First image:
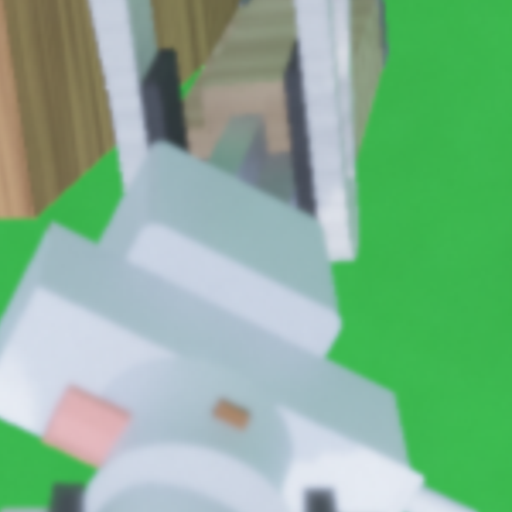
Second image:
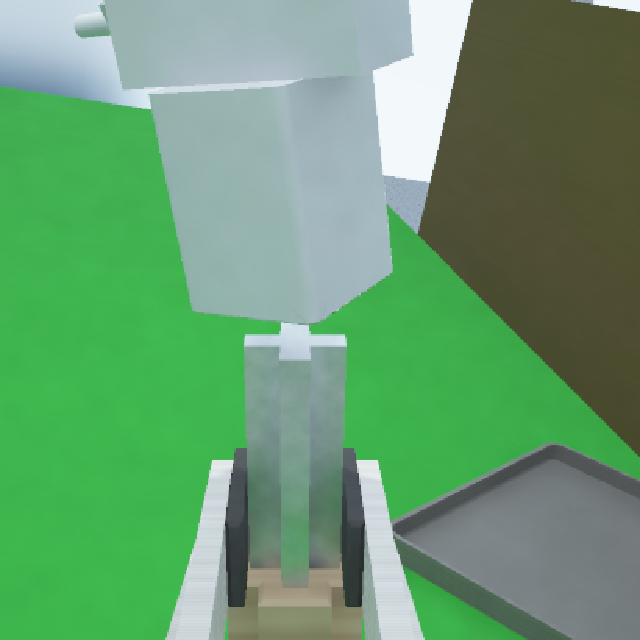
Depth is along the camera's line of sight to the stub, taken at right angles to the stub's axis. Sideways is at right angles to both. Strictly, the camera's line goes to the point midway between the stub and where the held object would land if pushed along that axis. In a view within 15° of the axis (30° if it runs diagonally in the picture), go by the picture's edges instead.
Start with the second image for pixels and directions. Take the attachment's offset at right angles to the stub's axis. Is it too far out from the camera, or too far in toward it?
Too far in toward the camera, 2.6 mm.
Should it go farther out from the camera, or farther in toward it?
Farther out from the camera, 2.6 mm.
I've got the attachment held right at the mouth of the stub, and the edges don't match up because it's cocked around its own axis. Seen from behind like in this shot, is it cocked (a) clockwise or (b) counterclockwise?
a
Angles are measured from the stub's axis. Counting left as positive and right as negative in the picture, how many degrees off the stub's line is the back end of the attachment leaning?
8.2°
